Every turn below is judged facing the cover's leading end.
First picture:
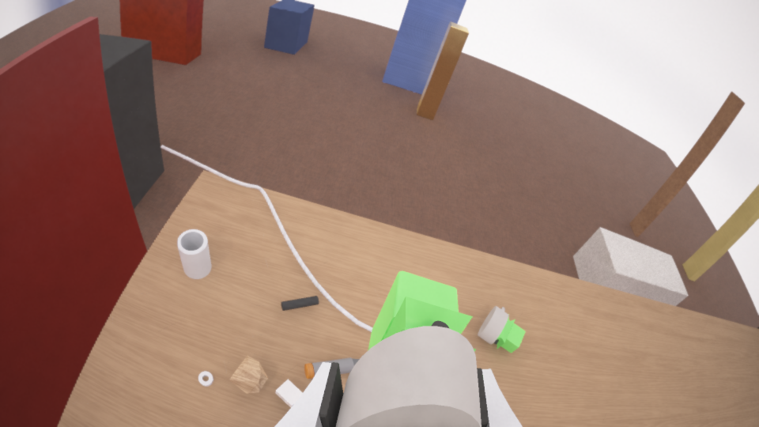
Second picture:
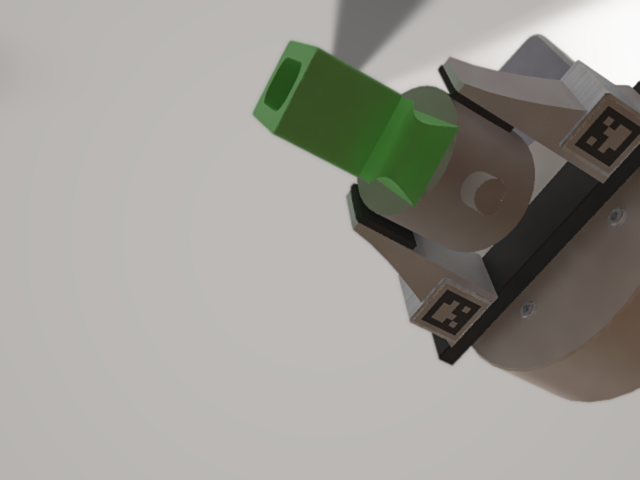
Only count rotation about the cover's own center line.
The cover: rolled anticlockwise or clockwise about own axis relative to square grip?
anticlockwise

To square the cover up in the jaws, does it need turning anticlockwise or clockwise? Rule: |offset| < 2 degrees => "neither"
clockwise
